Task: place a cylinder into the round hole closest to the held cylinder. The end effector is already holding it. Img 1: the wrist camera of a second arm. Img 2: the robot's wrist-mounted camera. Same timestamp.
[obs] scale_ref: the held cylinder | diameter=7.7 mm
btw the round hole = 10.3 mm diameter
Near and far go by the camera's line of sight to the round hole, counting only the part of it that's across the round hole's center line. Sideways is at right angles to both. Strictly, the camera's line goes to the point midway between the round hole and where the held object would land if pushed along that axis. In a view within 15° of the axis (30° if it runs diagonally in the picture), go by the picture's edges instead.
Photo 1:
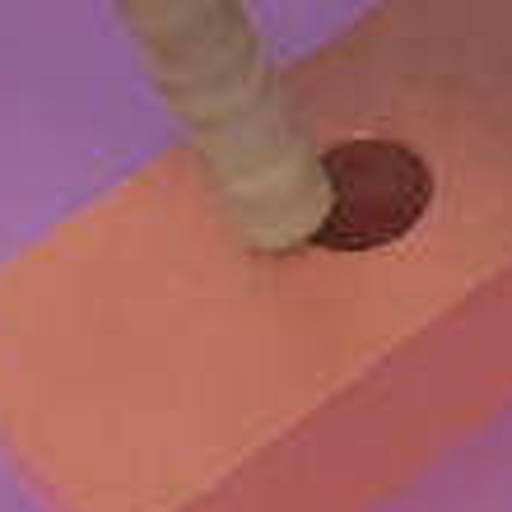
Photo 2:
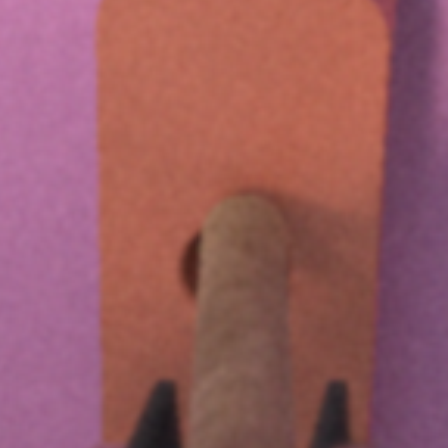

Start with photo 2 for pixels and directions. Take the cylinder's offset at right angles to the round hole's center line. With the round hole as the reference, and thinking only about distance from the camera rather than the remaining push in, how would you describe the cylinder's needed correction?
Further from the camera
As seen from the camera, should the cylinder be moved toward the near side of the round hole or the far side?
far
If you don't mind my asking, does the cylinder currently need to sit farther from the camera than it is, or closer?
farther
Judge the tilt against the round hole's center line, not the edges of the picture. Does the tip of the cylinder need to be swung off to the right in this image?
Yes.
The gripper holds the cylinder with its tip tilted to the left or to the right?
The tip is tilted to the left.
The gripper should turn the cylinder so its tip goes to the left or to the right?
So the tip goes to the right.
